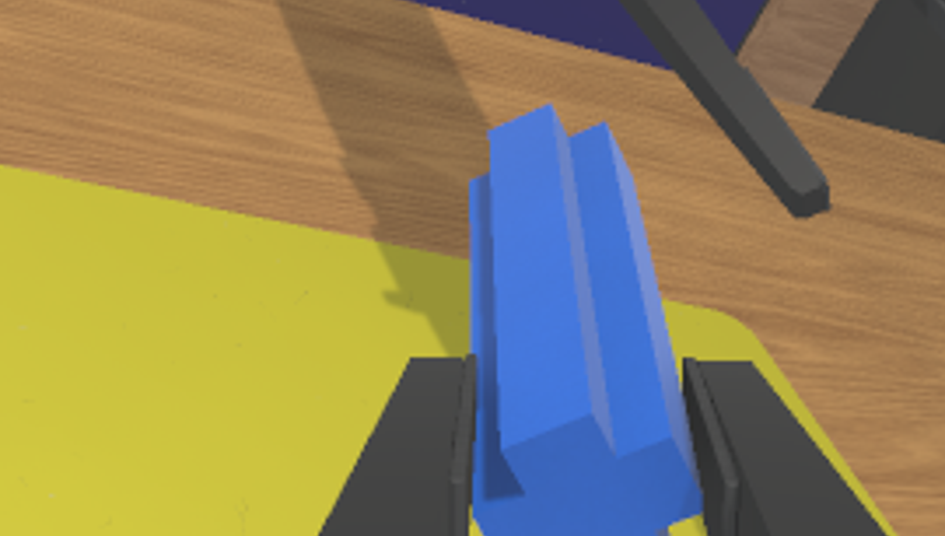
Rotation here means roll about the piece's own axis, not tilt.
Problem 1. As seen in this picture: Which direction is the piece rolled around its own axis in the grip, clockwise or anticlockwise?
anticlockwise

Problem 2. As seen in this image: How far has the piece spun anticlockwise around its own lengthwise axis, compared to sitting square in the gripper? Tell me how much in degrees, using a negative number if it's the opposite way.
25

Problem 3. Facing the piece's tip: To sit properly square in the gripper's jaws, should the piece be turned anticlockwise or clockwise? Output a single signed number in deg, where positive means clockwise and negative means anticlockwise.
-25
